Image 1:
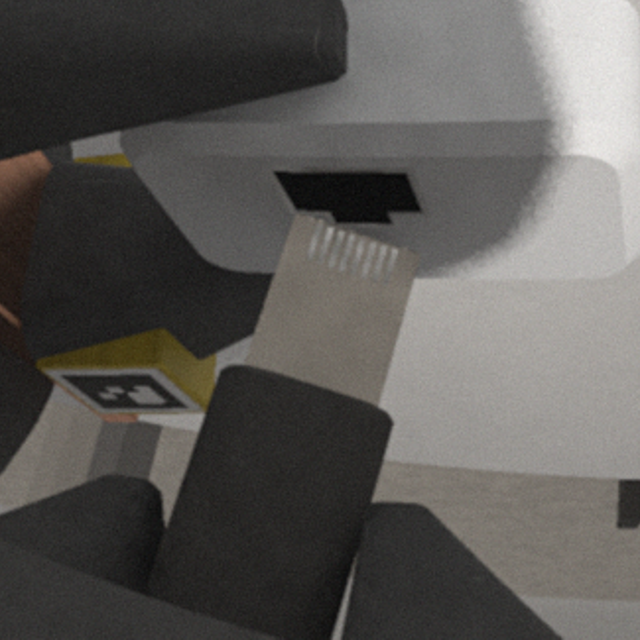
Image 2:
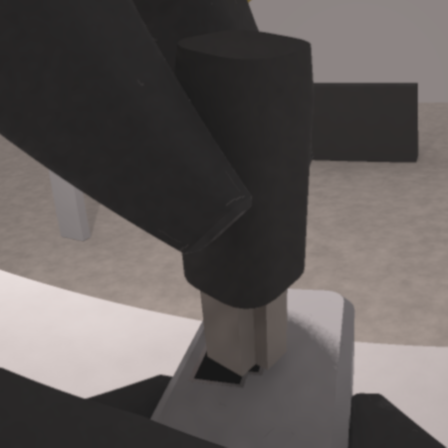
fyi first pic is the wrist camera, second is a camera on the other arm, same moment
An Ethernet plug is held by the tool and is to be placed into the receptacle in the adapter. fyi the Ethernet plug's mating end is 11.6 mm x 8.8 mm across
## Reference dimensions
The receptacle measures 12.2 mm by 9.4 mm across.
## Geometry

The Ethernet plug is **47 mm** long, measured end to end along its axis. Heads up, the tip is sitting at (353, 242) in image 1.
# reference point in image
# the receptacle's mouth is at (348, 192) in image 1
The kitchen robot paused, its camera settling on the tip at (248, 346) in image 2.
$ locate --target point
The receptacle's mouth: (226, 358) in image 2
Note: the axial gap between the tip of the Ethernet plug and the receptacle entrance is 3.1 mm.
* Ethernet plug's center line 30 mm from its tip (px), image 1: (254, 558)
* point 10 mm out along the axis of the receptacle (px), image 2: (219, 307)
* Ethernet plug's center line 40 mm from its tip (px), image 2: (243, 100)
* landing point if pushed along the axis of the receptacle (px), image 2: (249, 361)
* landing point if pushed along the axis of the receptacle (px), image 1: (358, 213)
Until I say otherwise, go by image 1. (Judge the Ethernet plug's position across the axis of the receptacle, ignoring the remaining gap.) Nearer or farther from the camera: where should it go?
nearer
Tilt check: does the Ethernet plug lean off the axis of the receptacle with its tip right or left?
right
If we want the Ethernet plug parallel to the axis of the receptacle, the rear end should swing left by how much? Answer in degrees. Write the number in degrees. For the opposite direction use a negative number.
-7
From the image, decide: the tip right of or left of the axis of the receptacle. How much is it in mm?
right, 1.2 mm
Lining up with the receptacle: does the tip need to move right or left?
left
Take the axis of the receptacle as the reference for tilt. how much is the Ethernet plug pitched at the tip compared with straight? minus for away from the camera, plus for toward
+7°
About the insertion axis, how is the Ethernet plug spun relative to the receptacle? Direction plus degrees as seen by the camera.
CW 26°
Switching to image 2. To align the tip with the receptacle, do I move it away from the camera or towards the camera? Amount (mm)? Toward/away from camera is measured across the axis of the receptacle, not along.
away, 1.2 mm
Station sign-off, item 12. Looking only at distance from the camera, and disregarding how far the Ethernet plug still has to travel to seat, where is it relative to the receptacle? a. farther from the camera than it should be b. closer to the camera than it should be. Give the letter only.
b
